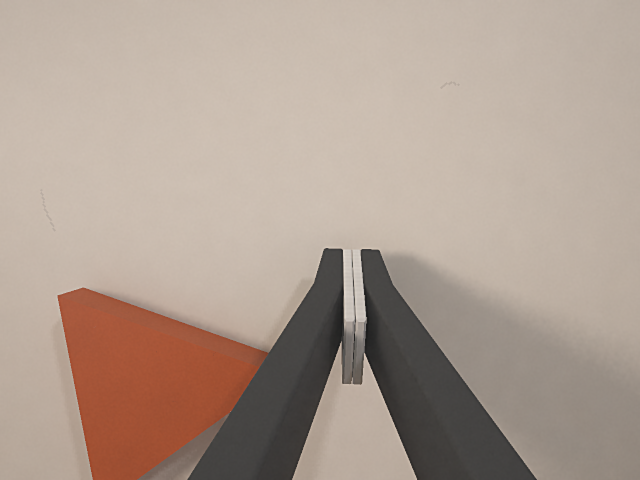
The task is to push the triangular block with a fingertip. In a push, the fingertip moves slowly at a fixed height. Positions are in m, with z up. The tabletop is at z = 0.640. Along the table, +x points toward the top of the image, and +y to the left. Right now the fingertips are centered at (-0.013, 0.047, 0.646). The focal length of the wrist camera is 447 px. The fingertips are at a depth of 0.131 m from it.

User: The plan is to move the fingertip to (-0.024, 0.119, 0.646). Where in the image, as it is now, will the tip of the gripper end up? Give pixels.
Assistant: (111, 314)

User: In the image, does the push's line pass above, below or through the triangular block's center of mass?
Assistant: Above it

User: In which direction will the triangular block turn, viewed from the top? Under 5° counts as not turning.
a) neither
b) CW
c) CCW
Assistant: c

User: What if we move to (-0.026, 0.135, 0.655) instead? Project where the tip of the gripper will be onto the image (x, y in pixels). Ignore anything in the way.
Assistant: (39, 328)
